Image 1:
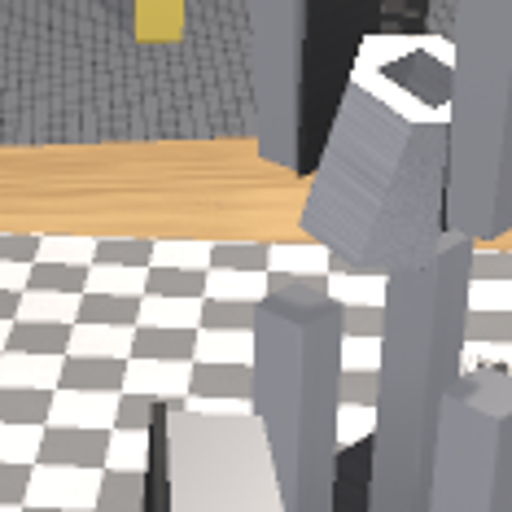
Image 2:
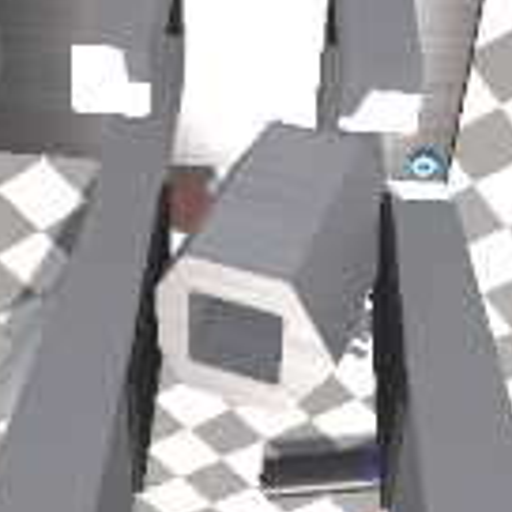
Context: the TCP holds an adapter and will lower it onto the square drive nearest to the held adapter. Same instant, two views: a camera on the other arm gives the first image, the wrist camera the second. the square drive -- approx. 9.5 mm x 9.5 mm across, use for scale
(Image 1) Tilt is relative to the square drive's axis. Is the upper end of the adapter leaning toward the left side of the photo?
No
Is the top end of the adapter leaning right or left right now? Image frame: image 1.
Right
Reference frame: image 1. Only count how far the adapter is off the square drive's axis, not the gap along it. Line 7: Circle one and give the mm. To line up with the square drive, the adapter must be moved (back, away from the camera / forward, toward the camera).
Back, away from the camera, 1.6 mm
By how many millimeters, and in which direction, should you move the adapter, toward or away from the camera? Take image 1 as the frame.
1.6 mm away from the camera
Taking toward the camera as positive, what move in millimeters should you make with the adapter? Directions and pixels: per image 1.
-1.6 mm
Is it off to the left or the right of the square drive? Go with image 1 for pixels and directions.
right
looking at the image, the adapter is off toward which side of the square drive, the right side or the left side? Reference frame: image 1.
the right side
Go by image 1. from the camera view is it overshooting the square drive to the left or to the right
to the right
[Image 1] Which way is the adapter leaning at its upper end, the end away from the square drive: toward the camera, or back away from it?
Toward the camera
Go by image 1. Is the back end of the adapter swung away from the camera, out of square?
No
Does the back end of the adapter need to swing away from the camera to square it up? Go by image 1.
Yes
